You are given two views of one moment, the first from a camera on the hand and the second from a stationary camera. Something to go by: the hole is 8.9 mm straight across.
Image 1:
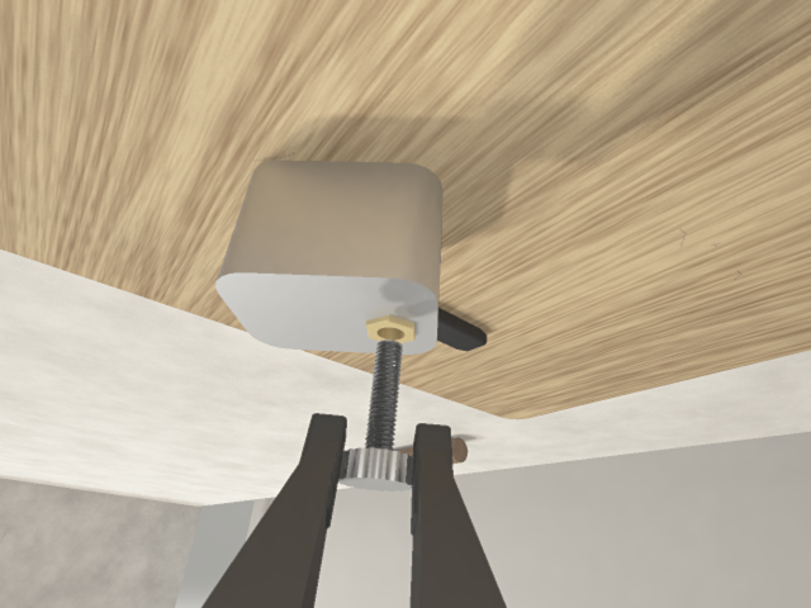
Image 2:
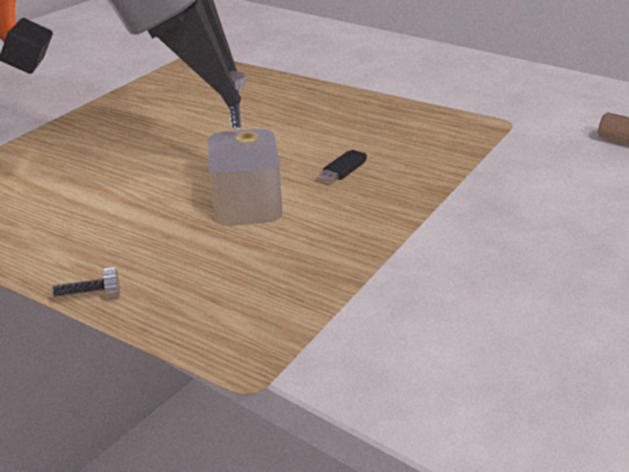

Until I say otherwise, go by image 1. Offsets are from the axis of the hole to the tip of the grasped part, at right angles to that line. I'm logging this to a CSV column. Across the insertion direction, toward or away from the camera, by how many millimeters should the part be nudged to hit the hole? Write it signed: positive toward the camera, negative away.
-7

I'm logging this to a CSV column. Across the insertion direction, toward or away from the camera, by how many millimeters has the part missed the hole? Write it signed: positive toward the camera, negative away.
7
